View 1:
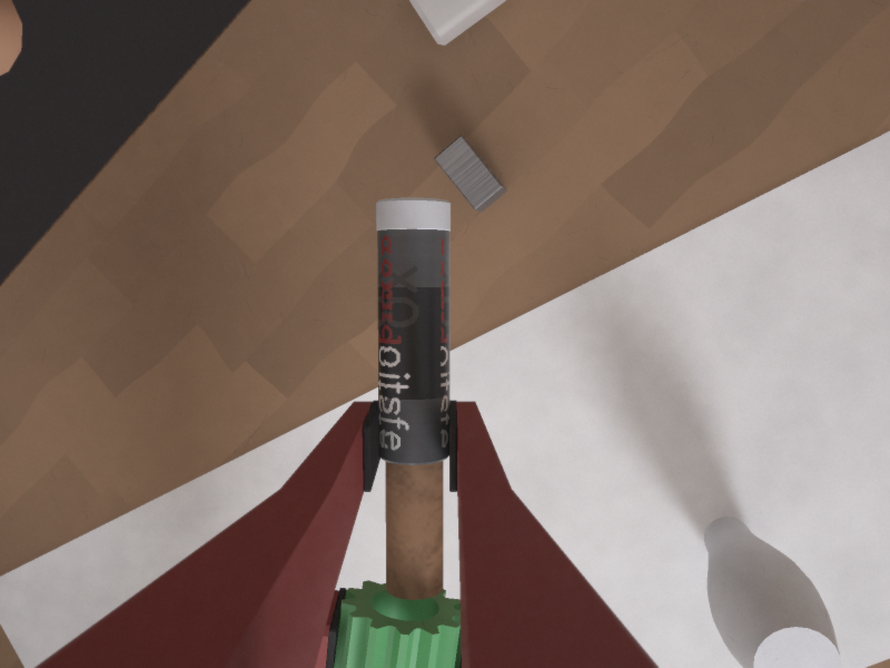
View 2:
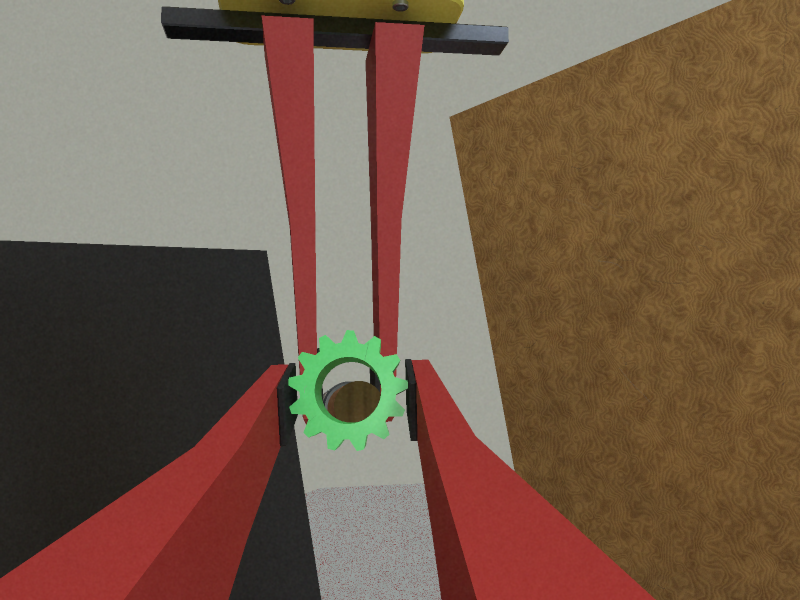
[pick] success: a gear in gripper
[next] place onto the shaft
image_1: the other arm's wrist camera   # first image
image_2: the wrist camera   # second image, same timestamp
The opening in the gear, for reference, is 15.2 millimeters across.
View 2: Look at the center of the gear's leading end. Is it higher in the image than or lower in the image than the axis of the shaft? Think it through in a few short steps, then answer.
Leading end at (351,392), shaft at (358,405)
Gap along the axis ≈ 2.3 mm
Pushed straight on, it lands at (350,392)
Its miss has a component of 13.4 px up in the image
Scale that way ≈ 3.95 px/mm
Offset = 13.4 / 3.95 = 3.4 mm
=> Higher
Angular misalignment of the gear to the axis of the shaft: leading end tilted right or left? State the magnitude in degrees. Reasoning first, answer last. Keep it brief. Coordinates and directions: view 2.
Leading end at (351,392)
10 mm back along its center line: (349,391)
If it were straight, that would be at (355,390)
The difference has a component of 5.6 px left
At about 4.19 px/mm, that's 5.6 / 4.19 = 1.3 mm
Its tail end leans asin(1.3 / 10) = 7° that way, so its leading end points right
=> 7° right
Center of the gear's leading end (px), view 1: (404,604)
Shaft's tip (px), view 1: (414,587)
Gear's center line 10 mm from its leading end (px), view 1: (398,648)
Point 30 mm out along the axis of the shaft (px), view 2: (373,403)
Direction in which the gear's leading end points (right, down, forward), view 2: [-0.03, 0.16, 0.99]
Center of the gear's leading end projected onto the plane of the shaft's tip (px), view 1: (404,594)
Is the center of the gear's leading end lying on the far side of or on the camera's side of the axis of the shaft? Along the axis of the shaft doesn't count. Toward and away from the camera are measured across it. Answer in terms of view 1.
Camera's side
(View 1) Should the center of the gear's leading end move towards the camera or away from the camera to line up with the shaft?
Away
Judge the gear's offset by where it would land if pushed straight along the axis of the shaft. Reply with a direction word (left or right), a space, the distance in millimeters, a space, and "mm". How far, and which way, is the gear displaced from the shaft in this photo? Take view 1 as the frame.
left 2.2 mm
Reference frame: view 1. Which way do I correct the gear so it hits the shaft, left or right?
right
